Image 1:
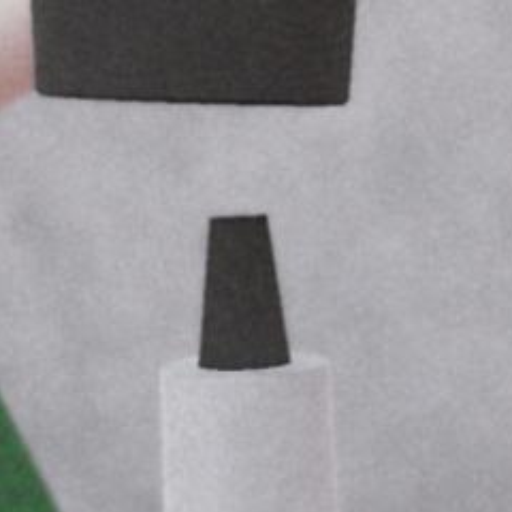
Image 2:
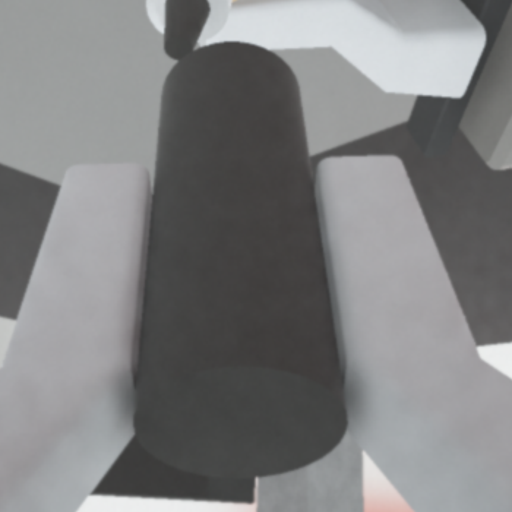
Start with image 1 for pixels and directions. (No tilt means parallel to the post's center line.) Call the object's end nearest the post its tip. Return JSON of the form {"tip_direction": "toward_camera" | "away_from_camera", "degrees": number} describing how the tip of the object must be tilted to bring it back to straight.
{"tip_direction": "toward_camera", "degrees": 6}

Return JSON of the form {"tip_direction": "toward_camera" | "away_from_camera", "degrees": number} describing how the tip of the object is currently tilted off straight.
{"tip_direction": "away_from_camera", "degrees": 6}

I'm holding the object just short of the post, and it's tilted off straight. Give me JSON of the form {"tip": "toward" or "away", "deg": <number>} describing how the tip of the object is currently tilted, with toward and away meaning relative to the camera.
{"tip": "away", "deg": 6}

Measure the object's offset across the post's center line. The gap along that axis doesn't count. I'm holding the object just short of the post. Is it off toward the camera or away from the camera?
It's off toward the camera.

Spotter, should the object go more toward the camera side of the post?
No

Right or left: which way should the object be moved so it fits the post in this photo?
right

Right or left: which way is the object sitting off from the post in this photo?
left

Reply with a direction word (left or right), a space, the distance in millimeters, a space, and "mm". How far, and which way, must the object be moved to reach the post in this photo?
right 2.4 mm

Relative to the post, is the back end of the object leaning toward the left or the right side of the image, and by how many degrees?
Toward the right side, 4 degrees
